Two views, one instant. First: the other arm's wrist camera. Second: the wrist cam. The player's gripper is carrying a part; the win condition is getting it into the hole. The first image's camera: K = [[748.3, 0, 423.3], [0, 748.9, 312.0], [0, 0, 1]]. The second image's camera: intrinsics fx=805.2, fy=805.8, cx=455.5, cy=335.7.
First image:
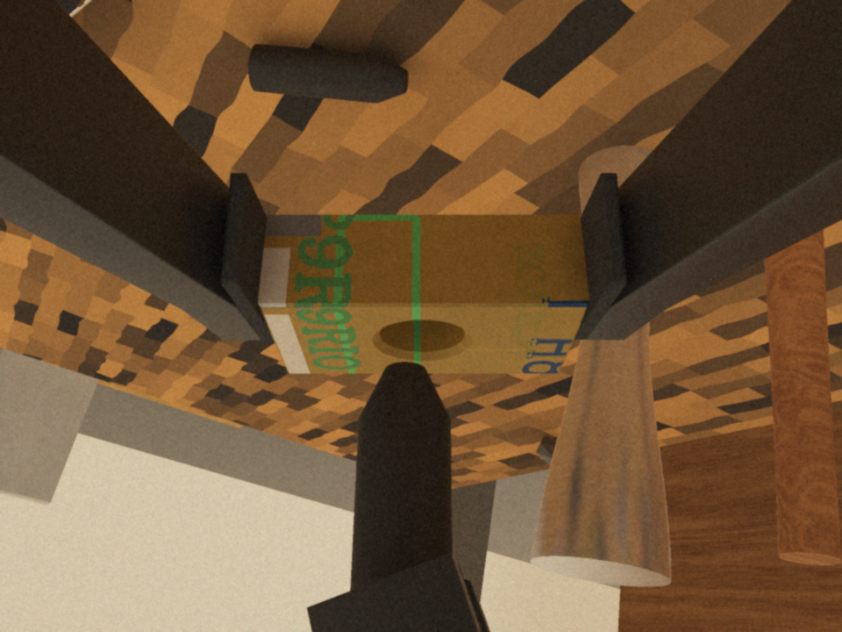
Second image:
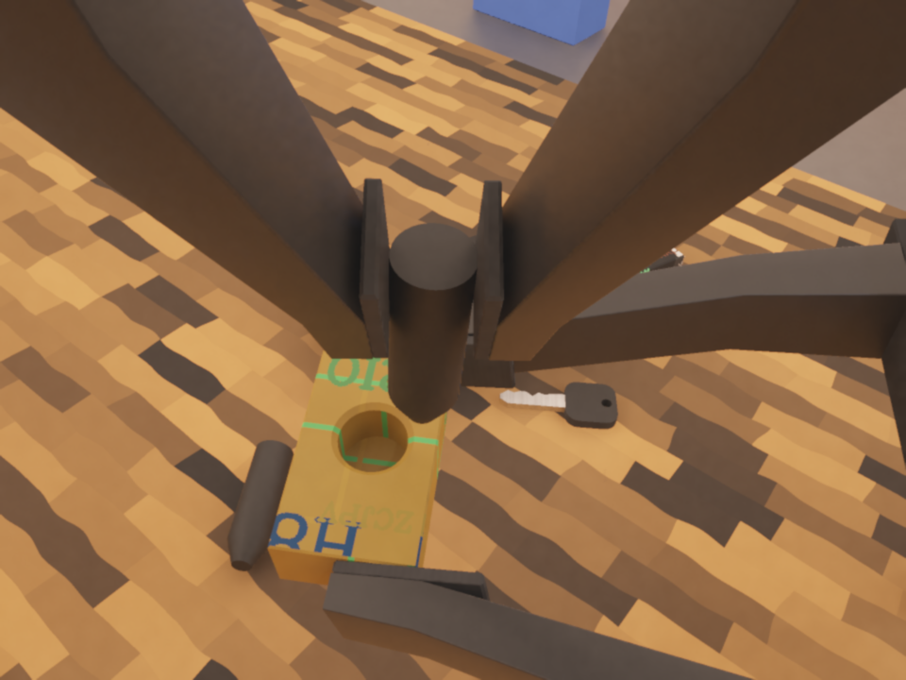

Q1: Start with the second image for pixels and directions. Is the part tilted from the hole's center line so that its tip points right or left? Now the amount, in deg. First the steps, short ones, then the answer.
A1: Tip at [421, 409]
30 mm back along its center line: [429, 312]
If it were straight, that would be at [421, 311]
The difference has a component of 8.2 px right
At about 6.29 px/mm, that's 8.2 / 6.29 = 1.3 mm
Its rear end leans asin(1.3 / 30) = 2° that way, so its tip points left
Answer: Left, 2 degrees
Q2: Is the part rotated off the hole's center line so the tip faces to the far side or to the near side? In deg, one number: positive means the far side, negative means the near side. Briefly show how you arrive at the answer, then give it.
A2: If it were straight, the part would be seen about 31° from end-on
It's seen about 31° from end-on
Its rear end leans 31 - 31 = 0°
Answer: 0
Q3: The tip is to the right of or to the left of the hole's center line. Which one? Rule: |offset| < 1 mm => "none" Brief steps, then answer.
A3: Tip at [421, 409], hole at [372, 437]
Gap along the axis ≈ 8.9 mm
Pushed straight in, it lands at [422, 433]
Its miss has a component of 49.6 px right
Scale that way ≈ 5.09 px/mm
Offset = 49.6 / 5.09 = 9.7 mm
Answer: Right
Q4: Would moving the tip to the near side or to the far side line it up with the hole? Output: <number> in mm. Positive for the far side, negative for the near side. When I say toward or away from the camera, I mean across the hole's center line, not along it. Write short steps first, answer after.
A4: The second image: tip at [421, 409], hole at [372, 437]
The first image: tip at [405, 370], hole at [422, 341]
Let g be the gap along the axis, d the offset away from the second image's camera, and s the offset to the right in the second image
s ≈ 9.7 mm
In the second image it looks 4.1 mm out along the axis: 0.49 g + 0.87 d - 0.05 s = 4.1
In the first image it looks 4.3 mm out along the axis: 0.91 g + 0.09 d - 0.4 s = 4.3
Solving: g = 9.0 mm, d = 0.2 mm
Answer: -0.2
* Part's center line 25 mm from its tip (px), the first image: [402, 546]
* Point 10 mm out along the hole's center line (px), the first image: [422, 399]
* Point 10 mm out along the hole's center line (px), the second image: [369, 411]
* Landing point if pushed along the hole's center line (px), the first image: [406, 316]
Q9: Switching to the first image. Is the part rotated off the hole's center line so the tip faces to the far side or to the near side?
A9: Far side
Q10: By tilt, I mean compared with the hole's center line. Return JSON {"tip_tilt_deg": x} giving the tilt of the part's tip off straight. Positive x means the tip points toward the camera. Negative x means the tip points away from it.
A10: {"tip_tilt_deg": -2}
